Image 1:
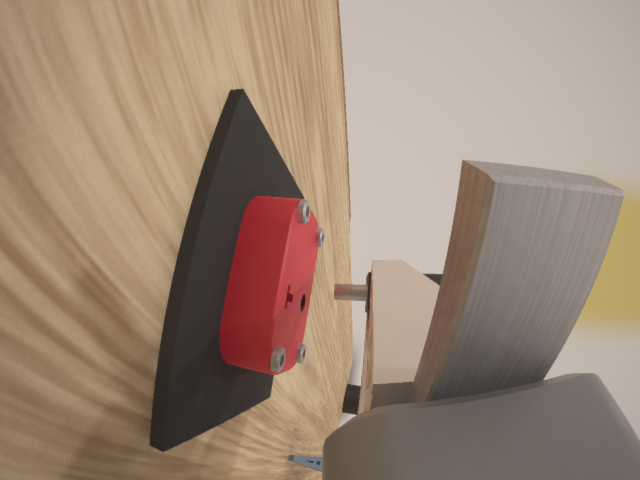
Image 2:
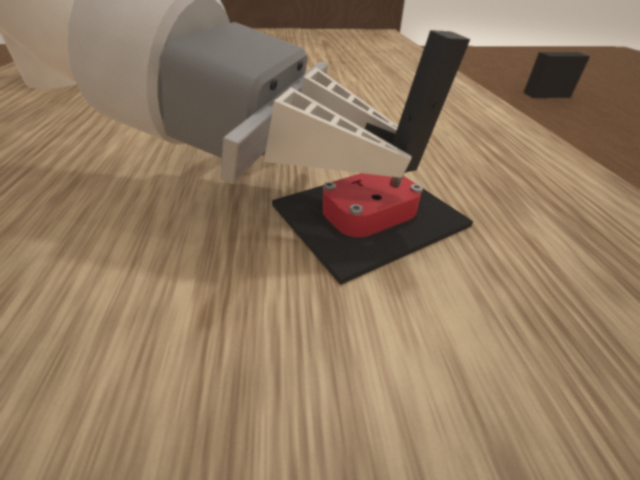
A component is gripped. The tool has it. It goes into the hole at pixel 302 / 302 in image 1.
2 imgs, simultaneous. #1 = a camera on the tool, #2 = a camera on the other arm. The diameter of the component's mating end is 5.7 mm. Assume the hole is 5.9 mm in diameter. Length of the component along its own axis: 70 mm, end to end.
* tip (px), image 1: (334, 291)
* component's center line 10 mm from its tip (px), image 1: (363, 292)
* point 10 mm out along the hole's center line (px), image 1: (332, 307)
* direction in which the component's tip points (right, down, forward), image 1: [-1.00, -0.04, 0.08]
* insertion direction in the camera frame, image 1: [-0.97, -0.10, 0.21]
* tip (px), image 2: (394, 185)
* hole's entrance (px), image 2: (376, 197)
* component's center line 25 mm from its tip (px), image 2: (410, 141)
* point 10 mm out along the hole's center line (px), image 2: (379, 181)
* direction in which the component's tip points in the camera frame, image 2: [-0.17, 0.73, 0.66]
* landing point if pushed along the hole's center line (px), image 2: (391, 199)
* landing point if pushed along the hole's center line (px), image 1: (309, 288)
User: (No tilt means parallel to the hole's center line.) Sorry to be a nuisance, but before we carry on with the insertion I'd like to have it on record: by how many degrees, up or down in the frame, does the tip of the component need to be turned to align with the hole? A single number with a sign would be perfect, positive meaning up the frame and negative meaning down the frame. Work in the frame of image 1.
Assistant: +5°
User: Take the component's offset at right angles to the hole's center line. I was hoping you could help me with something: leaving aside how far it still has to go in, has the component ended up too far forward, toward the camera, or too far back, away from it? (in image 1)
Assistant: back
